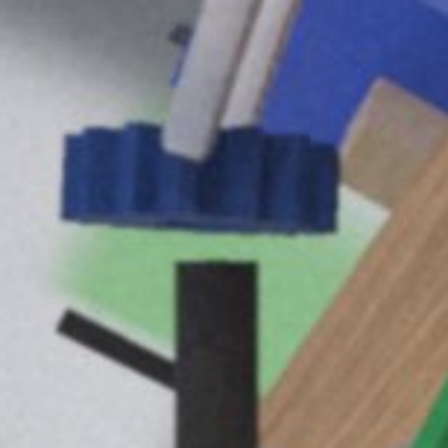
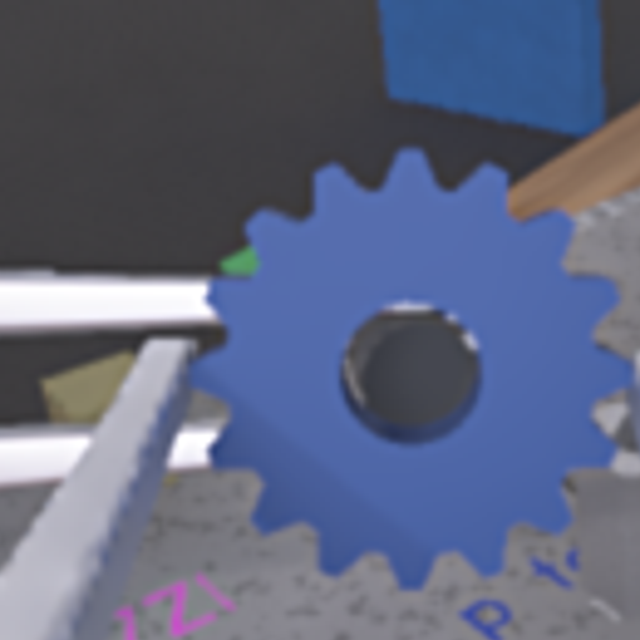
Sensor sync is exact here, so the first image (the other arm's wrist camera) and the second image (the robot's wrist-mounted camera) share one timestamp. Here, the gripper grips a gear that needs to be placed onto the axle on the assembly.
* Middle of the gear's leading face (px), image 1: (197, 225)
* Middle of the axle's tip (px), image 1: (216, 261)
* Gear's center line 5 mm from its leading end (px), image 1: (199, 194)
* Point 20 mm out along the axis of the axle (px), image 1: (216, 139)
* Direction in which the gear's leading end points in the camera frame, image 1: [-0.05, 0.98, 0.19]
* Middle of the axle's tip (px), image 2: (422, 384)
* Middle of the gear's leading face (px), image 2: (411, 361)
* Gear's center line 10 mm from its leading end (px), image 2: (411, 371)
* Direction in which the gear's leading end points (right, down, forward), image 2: [0.01, -0.10, 1.00]
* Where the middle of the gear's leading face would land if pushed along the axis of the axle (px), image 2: (411, 358)
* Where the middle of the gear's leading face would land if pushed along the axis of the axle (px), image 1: (197, 261)
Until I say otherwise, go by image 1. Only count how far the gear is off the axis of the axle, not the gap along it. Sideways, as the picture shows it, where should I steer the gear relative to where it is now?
Further right
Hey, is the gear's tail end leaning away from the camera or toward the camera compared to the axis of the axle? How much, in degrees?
0°
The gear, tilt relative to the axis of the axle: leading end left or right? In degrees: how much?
Left, 3°
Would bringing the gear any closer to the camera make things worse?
Yes
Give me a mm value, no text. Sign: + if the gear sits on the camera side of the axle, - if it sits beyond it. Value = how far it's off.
1
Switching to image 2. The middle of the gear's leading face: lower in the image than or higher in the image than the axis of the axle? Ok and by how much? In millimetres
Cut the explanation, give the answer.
Higher, 3 mm
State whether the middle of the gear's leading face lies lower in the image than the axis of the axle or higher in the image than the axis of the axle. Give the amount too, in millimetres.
Higher, 3 mm
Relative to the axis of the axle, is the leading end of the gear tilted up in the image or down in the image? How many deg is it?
Up, 3°
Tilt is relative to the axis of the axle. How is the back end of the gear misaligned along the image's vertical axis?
Tilted down
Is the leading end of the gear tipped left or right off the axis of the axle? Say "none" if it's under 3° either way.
none
